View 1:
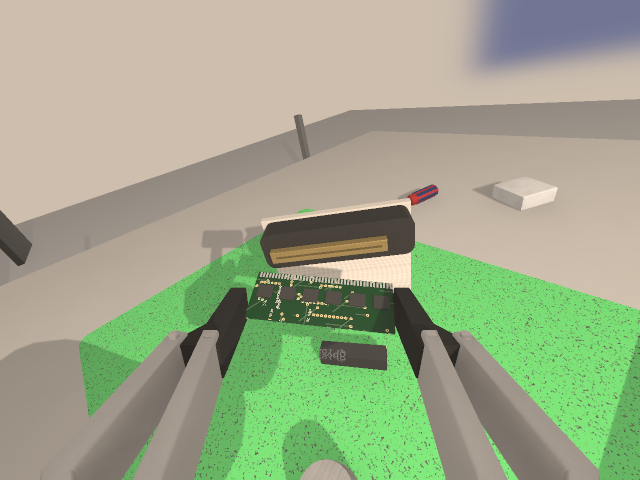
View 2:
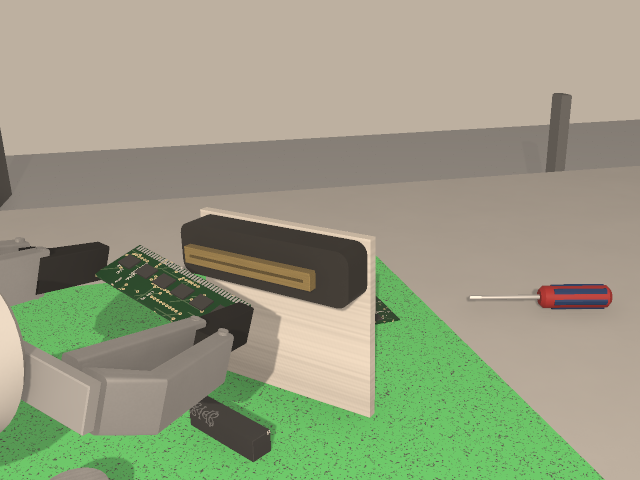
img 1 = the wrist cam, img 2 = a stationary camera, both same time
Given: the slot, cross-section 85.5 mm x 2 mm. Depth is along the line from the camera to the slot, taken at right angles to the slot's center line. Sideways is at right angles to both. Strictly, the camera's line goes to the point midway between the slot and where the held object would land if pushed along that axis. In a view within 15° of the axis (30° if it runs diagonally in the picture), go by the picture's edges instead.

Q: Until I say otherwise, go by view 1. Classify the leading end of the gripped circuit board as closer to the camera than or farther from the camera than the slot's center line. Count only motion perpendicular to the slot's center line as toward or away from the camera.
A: Closer
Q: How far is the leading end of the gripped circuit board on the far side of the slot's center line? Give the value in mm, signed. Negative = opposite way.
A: -11.7
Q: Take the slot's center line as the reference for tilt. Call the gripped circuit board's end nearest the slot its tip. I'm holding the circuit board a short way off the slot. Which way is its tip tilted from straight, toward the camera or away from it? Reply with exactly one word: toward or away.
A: toward
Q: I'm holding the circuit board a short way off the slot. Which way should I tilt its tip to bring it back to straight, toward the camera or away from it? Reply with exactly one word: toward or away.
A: away
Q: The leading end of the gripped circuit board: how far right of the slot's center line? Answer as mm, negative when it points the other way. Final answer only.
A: -1.5
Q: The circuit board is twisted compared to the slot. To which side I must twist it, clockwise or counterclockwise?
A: Counterclockwise
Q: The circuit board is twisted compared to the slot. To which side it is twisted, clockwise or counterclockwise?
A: Clockwise
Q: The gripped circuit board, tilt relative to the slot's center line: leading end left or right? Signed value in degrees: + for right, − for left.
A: 4
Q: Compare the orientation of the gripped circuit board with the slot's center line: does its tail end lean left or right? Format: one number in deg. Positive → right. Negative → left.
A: -4
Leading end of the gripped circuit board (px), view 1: (324, 277)
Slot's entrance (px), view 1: (327, 252)
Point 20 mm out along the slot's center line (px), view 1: (326, 268)
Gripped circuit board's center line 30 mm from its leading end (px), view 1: (317, 322)
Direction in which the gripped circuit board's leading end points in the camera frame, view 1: [0.13, -0.75, 0.65]
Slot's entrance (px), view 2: (243, 267)
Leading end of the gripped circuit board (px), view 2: (192, 273)
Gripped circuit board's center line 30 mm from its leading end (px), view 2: (149, 304)
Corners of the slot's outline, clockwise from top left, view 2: (191, 254), (300, 279), (300, 282), (191, 257)
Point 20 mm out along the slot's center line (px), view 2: (221, 279)
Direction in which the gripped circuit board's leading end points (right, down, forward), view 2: [0.61, -0.49, 0.62]
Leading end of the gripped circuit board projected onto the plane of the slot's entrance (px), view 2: (243, 249)
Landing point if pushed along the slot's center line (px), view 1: (326, 240)
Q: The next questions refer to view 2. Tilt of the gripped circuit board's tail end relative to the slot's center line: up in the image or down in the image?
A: Down
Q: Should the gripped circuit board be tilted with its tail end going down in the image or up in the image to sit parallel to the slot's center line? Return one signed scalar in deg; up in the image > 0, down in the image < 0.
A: 9
